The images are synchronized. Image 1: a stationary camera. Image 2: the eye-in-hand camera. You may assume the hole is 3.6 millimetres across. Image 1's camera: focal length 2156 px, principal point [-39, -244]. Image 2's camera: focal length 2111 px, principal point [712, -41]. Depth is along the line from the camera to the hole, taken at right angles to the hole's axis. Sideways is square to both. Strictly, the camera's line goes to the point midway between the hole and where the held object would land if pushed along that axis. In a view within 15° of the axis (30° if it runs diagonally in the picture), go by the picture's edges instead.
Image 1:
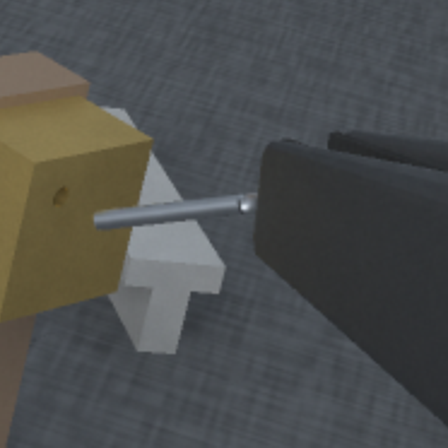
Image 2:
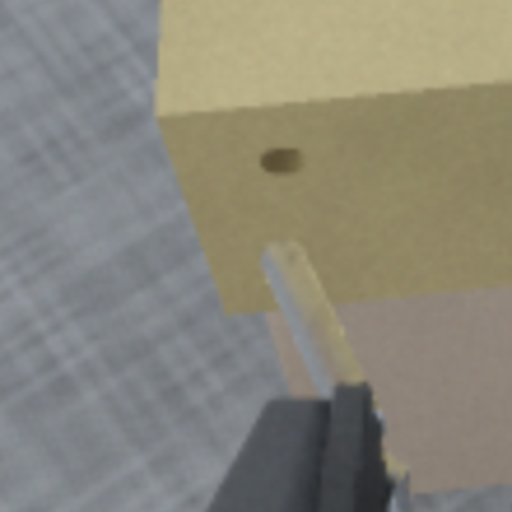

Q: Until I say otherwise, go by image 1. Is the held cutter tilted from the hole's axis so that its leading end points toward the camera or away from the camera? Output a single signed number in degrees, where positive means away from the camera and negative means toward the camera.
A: 0
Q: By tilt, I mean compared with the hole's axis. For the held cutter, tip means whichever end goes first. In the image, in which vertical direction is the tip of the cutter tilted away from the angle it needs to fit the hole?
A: Down
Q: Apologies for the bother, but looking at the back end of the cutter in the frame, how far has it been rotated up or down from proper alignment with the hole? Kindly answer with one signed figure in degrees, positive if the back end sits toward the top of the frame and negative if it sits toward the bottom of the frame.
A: +34°
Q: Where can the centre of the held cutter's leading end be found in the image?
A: [96, 220]
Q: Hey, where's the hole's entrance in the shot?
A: [61, 196]
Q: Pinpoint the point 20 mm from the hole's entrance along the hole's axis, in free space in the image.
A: [148, 253]
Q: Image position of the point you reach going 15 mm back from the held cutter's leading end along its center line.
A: [179, 211]
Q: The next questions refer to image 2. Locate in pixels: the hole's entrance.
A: [283, 161]
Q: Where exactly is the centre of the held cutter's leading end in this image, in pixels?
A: [282, 256]
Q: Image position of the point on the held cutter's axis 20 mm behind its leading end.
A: [341, 385]
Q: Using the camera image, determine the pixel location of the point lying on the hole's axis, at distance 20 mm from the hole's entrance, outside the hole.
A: [280, 394]
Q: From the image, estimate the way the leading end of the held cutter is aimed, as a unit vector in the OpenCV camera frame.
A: [-0.37, -0.30, 0.88]
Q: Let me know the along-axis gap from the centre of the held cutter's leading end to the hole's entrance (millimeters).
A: 8
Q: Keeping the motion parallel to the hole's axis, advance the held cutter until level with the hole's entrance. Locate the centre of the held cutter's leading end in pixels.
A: [283, 162]
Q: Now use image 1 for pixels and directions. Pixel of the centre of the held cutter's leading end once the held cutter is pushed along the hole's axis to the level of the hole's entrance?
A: [60, 197]
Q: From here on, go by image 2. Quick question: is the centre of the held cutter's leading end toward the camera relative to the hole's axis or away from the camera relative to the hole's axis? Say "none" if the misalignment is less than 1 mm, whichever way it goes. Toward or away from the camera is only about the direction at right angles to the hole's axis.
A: none
